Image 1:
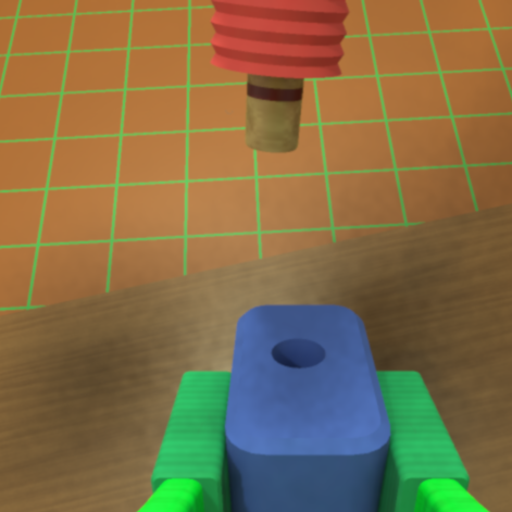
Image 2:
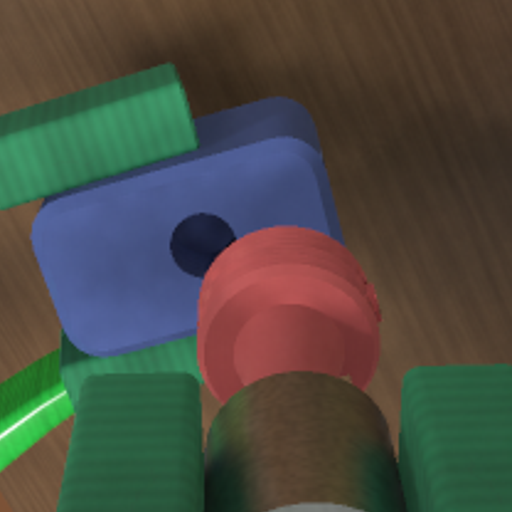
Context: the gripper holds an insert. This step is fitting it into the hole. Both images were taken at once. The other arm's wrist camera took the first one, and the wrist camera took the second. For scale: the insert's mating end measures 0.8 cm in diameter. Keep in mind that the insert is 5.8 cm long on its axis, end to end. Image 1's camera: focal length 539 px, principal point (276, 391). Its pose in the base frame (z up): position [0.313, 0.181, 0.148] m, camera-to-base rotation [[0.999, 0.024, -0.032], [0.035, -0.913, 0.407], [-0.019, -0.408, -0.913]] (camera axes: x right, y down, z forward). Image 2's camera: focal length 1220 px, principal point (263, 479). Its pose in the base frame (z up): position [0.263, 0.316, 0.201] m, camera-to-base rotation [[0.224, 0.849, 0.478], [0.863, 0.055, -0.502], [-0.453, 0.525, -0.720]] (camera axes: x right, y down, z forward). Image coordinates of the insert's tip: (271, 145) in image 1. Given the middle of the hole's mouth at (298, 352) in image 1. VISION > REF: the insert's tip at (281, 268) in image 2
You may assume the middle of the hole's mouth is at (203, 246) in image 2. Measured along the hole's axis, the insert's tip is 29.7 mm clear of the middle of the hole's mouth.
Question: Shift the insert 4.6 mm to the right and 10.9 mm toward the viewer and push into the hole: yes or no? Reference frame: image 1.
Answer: No. Swing the insert's rear end 4° to the left, pivoting on its tip. Then make that move, and guide it straight in.
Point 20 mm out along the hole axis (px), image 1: (301, 236)
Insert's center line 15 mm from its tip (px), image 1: (279, 25)
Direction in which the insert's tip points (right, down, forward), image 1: [-0.07, 0.79, 0.61]
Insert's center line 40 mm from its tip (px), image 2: (299, 462)
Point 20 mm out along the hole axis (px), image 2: (200, 298)
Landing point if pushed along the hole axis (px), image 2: (273, 193)
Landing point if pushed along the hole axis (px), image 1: (272, 320)
